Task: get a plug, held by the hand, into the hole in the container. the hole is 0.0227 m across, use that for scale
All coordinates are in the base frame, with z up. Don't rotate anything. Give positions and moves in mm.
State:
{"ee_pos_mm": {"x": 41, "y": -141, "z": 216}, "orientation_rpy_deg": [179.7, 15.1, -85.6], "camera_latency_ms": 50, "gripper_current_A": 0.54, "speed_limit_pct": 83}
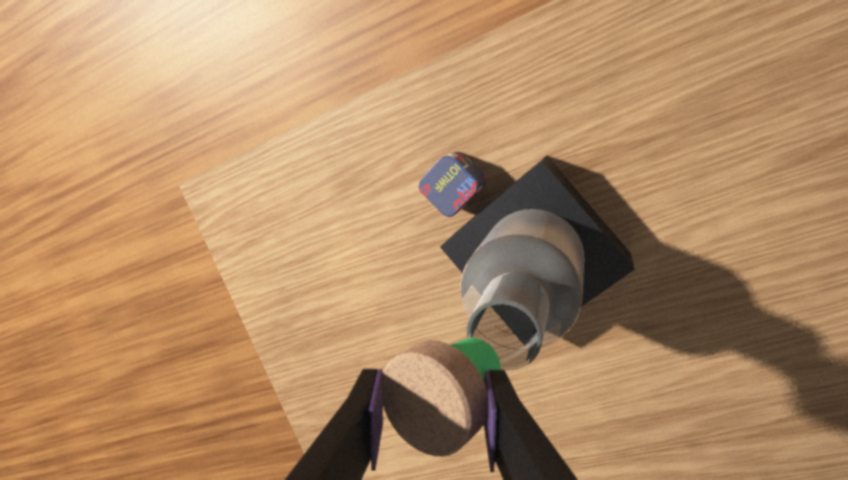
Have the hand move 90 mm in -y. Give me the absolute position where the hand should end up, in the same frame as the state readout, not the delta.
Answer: {"x": 41, "y": -231, "z": 216}
